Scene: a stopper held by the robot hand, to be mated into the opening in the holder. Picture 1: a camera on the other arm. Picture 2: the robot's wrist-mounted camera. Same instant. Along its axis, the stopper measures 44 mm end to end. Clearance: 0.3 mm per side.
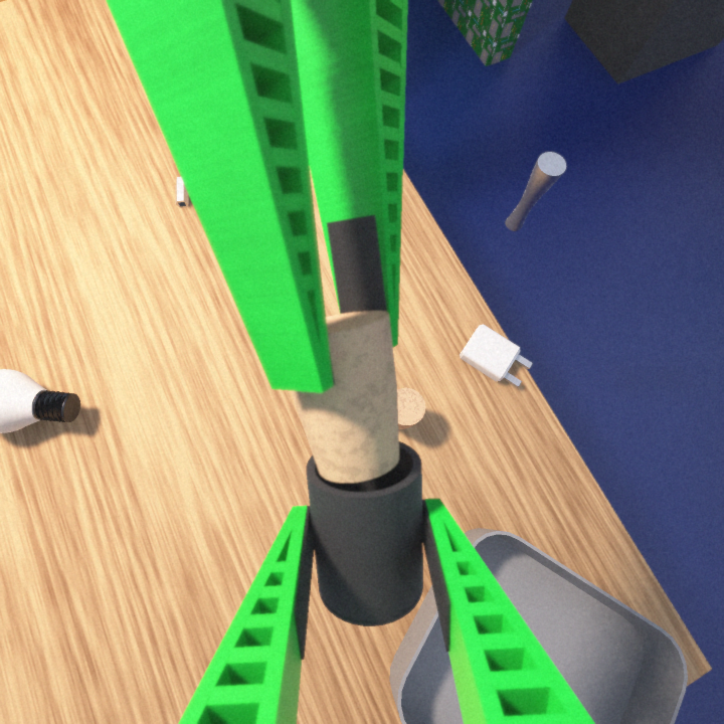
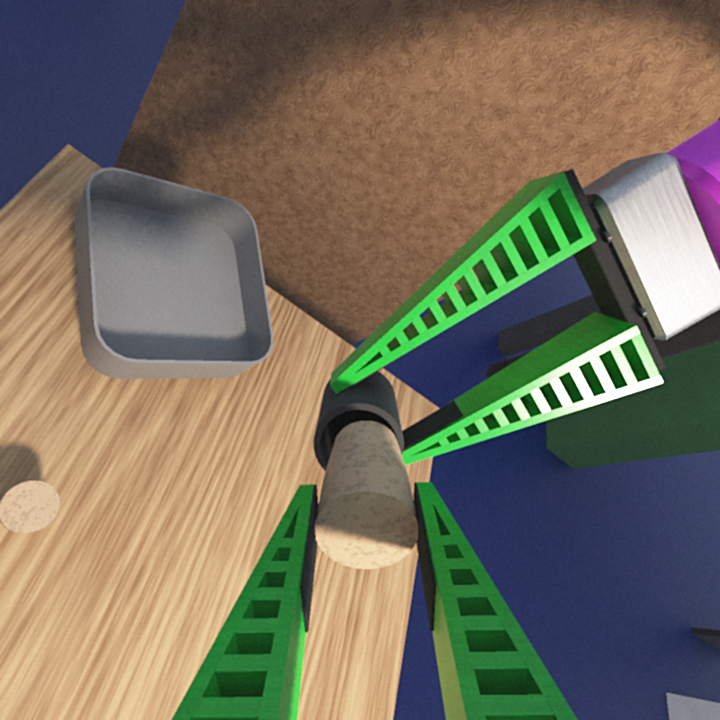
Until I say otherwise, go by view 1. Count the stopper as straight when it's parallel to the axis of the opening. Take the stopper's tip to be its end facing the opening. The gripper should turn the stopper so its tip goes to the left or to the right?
So the tip goes to the left.

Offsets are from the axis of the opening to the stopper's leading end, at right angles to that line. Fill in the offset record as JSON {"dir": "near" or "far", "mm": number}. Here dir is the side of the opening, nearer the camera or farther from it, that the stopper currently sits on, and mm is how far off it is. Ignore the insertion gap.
{"dir": "near", "mm": 2.5}

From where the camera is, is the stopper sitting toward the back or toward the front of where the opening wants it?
front

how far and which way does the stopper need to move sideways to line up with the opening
1.5 mm right

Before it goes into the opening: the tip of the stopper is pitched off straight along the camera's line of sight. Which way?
Toward the lens

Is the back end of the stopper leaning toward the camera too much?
No
